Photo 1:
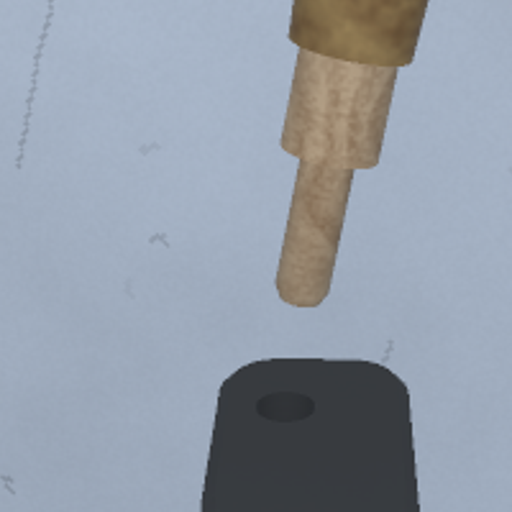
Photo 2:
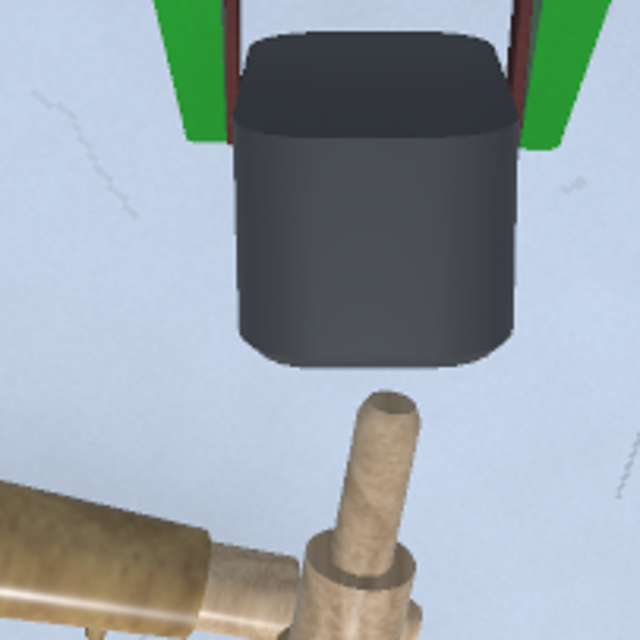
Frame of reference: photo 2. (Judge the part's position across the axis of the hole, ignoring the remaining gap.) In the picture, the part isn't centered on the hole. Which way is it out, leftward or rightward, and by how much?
Leftward, 1.3 mm

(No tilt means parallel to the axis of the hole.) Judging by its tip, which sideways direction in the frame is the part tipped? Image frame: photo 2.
Right

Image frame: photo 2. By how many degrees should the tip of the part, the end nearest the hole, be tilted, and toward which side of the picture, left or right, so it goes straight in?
10° to the left

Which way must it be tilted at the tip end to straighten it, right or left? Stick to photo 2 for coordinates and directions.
left

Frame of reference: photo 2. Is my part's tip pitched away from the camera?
No.
